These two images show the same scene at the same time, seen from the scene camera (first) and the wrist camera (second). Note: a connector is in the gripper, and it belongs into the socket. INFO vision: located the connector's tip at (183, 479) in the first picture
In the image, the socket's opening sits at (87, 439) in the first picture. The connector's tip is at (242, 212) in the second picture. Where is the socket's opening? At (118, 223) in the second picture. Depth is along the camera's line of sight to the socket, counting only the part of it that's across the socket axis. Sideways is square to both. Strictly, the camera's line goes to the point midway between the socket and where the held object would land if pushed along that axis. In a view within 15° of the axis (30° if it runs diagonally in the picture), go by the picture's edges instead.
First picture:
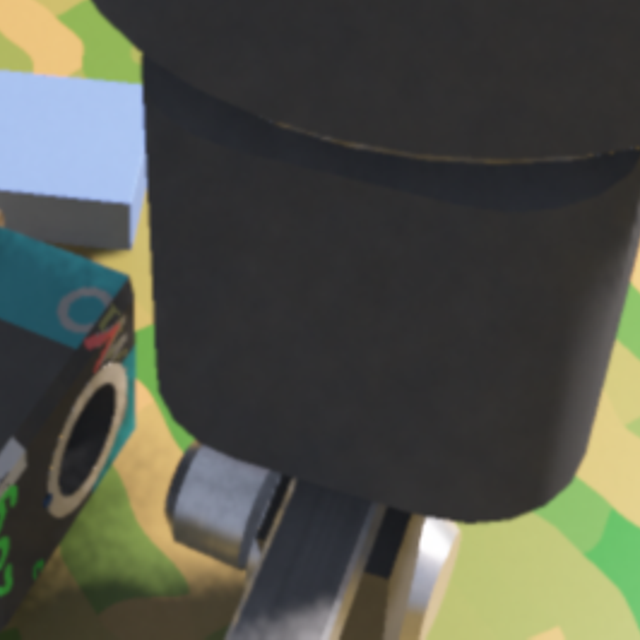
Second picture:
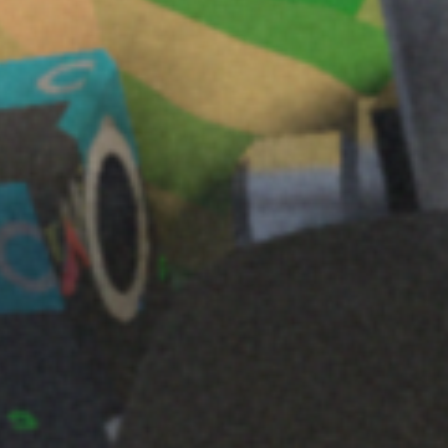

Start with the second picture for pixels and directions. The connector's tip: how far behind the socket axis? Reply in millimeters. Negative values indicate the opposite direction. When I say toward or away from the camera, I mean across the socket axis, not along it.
0.0

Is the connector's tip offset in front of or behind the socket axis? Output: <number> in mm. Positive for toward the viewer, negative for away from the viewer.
0.0
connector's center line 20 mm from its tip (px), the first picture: (323, 537)
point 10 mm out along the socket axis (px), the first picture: (154, 467)
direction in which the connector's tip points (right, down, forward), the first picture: [-0.90, -0.29, 0.32]
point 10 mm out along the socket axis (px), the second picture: (204, 216)
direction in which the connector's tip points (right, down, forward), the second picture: [-0.99, 0.08, 0.07]
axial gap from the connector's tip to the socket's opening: 14.3 mm
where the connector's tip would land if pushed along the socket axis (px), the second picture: (118, 223)
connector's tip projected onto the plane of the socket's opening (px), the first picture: (87, 439)
